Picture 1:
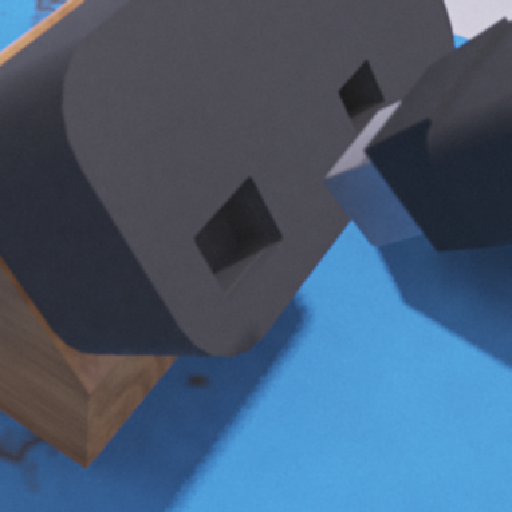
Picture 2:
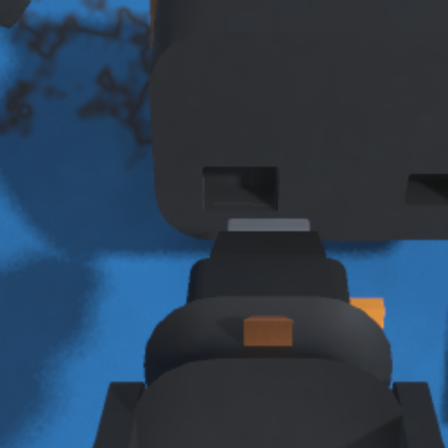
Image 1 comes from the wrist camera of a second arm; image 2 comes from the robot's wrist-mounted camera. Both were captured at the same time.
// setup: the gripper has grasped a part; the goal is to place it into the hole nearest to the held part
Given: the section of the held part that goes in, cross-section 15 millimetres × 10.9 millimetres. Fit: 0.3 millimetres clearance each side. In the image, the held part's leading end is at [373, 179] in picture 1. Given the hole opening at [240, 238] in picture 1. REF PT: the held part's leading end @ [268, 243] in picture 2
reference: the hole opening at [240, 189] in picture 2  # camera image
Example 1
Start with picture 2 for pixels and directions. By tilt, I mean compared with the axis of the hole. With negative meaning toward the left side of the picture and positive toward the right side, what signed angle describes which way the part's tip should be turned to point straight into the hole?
-2°
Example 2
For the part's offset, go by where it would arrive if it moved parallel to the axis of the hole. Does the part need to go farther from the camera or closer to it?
Farther from the camera, by 3.0 mm.
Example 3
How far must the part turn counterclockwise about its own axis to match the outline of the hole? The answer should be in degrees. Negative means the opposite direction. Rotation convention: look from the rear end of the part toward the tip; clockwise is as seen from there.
-2
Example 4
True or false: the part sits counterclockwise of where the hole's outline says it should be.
True.
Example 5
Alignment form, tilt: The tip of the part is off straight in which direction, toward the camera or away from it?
The tip is off straight by 12° away from the camera.
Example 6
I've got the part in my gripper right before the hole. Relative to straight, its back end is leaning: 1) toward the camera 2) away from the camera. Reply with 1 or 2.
1
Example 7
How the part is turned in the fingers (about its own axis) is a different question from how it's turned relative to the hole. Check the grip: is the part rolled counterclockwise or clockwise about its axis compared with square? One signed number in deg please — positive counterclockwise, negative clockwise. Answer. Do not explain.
0
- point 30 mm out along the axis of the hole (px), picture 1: [439, 213]
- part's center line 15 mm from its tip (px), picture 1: [479, 139]
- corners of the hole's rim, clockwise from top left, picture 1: [250, 174], [284, 238], [230, 304], [192, 238]
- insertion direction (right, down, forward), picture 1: [-0.62, 0.02, 0.78]
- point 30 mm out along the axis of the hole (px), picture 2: [244, 289]
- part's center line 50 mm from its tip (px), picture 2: [268, 408]
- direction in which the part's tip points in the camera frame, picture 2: [0.00, -0.54, 0.84]
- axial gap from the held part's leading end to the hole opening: 2.06 cm
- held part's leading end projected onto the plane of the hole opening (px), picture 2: [263, 177]
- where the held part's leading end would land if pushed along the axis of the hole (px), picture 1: [247, 201]
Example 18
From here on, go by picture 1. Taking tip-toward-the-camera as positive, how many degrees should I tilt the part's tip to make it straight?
8 degrees
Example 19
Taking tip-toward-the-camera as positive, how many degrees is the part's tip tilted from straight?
-8 degrees
